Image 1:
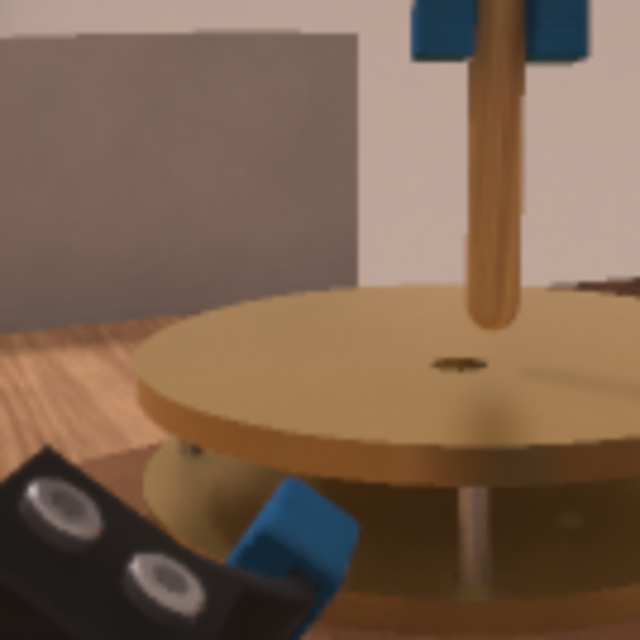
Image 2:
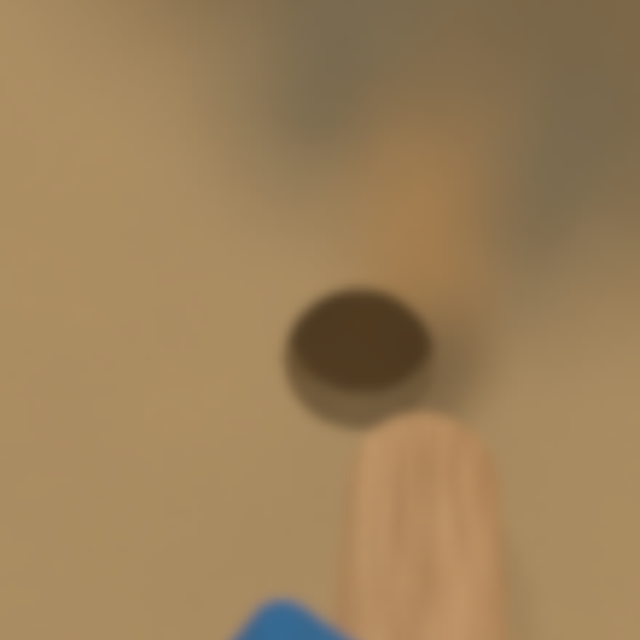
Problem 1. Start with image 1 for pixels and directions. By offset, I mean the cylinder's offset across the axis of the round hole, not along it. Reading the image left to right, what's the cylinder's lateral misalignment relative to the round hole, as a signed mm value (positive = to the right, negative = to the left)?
+6.1 mm
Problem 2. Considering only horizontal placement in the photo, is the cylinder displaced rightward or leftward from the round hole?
It's displaced rightward.
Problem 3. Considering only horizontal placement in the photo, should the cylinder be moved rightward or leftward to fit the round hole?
It should be moved leftward.
